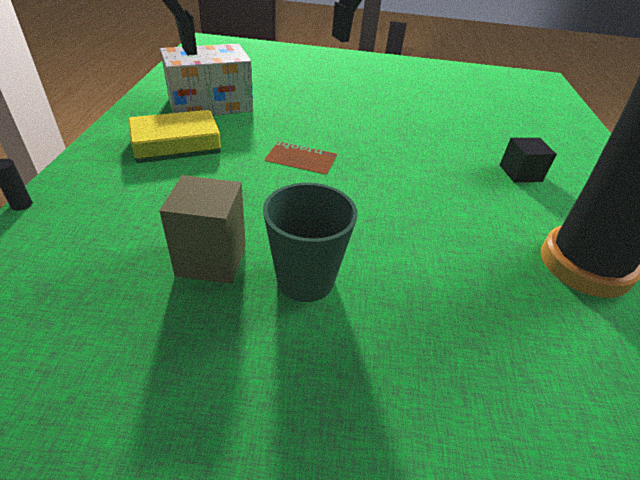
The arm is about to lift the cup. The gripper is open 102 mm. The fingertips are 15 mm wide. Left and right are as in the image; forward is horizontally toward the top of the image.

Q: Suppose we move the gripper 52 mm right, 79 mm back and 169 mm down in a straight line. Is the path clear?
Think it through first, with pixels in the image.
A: Path of the gripper's tip: (270, 44) to (327, 297)
Height above the table: 202 mm to 34 mm
Nothing is in the way.
Answer: Yes
